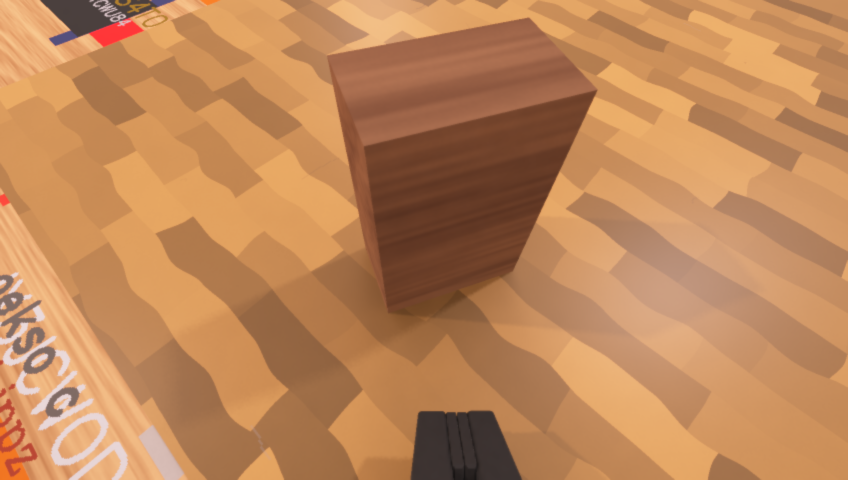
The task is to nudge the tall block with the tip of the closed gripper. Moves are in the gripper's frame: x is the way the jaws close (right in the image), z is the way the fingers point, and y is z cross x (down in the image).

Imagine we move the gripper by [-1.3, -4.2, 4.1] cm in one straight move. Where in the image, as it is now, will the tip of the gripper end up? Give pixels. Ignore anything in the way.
[404, 241]

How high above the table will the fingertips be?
1.1 cm

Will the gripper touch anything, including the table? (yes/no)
yes

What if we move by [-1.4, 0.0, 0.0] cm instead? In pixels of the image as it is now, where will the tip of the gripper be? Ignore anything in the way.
[397, 447]
